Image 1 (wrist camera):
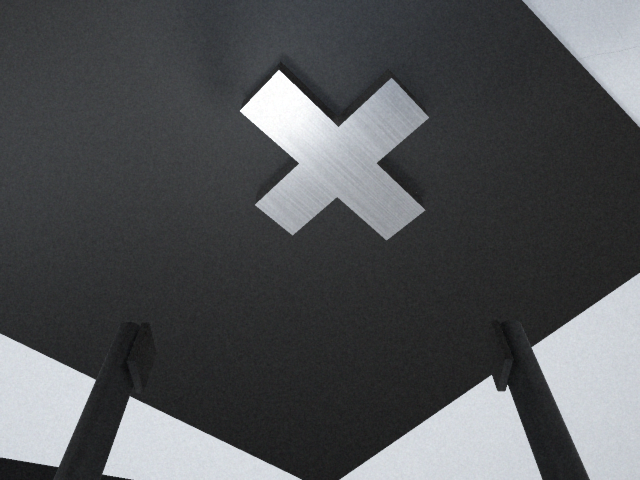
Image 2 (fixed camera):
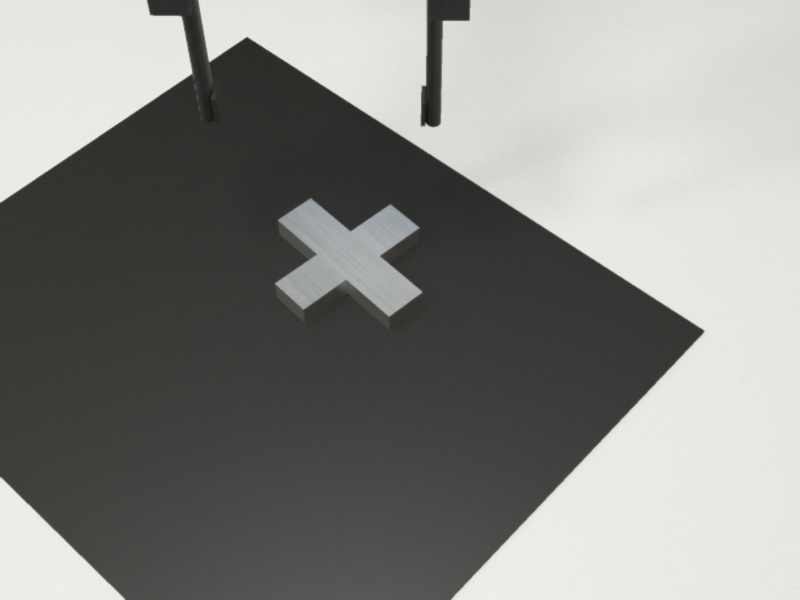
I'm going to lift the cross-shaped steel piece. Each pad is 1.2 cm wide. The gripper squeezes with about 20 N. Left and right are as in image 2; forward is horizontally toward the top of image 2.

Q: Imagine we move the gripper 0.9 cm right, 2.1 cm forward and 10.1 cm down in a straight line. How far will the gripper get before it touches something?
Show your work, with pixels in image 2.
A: Path of the gripper's tip: (321, 116) to (350, 226)
Height above the table: 11.4 cm to 1.3 cm
Nothing is in the way.
Answer: All the way
